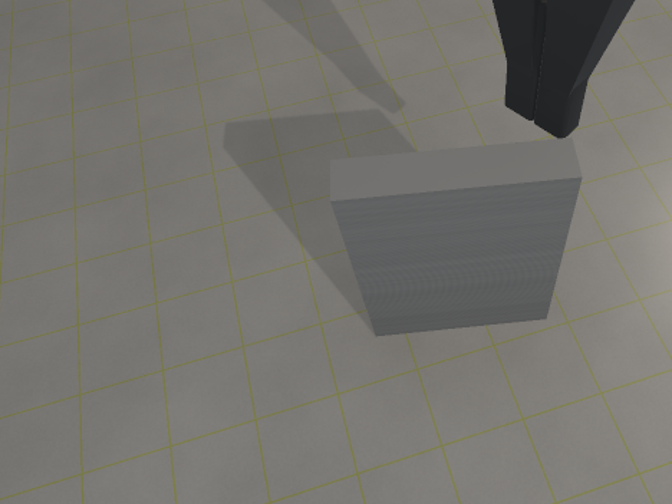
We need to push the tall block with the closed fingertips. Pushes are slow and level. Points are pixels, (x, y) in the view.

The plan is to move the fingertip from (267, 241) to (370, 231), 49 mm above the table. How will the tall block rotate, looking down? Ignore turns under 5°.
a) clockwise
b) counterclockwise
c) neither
c
